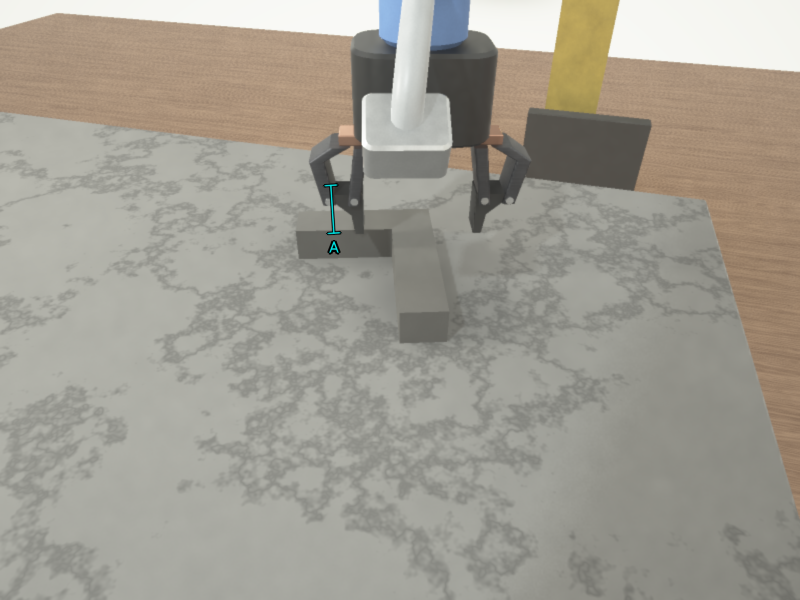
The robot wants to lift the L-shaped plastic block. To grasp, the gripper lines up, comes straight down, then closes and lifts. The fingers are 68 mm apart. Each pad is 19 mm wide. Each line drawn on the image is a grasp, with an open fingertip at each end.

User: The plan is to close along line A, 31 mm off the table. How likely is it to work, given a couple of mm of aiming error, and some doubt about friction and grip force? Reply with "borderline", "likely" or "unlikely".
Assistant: unlikely
